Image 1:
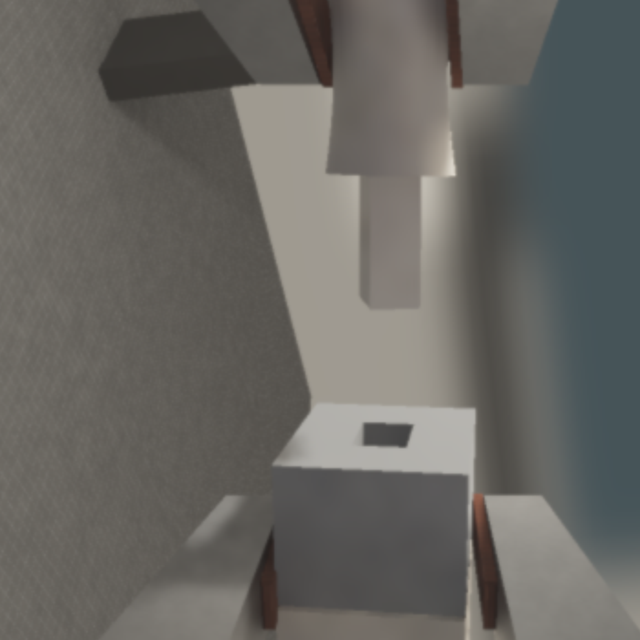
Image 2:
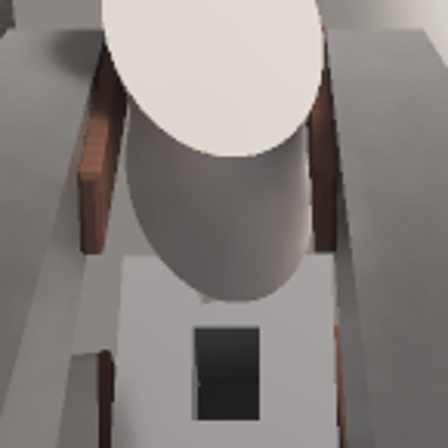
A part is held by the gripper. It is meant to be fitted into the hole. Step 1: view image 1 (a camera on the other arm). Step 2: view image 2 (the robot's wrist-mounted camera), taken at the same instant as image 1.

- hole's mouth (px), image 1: [383, 434]
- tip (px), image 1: [388, 303]
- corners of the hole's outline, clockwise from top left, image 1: [363, 421], [414, 423], [406, 447], [351, 445]
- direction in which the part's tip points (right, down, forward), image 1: [-0.01, 0.98, 0.22]
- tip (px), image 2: [221, 253]
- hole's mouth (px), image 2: [225, 373]
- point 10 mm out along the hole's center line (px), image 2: [223, 331]
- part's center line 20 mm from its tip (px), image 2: [216, 141]
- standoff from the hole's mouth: 14.0 mm
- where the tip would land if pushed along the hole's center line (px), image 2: [224, 316]
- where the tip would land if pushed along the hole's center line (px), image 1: [388, 420]
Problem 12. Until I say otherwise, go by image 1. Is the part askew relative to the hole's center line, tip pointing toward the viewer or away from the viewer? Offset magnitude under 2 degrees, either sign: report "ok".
ok
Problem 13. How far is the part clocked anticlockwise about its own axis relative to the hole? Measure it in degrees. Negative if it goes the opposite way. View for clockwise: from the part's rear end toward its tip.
17
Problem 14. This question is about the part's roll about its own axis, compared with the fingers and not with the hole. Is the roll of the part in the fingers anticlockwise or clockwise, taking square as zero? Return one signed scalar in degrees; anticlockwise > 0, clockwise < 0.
17
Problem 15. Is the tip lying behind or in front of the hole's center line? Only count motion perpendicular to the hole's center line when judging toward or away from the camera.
behind
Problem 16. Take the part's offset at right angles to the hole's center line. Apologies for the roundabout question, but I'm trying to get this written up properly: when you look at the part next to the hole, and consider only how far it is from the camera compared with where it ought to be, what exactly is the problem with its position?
It's too far from the camera
